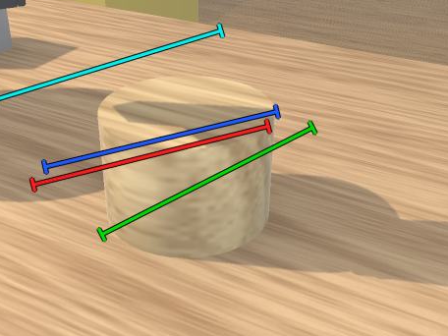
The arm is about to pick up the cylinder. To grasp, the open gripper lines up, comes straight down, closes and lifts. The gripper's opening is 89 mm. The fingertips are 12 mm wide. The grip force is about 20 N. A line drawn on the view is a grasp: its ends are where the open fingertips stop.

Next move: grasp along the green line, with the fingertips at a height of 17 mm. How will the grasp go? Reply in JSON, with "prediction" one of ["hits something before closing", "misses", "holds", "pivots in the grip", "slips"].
{"prediction": "holds"}
